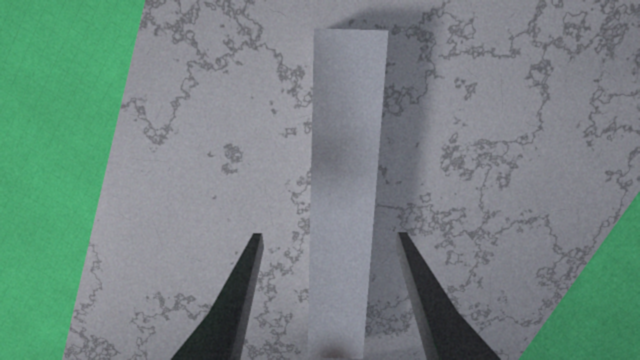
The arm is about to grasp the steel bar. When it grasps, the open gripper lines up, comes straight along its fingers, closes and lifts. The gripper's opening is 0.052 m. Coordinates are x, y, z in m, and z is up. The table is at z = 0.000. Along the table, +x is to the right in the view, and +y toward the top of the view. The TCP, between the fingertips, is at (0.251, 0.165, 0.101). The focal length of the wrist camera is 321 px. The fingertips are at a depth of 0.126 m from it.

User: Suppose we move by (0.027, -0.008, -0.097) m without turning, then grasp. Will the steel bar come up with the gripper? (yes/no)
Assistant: no
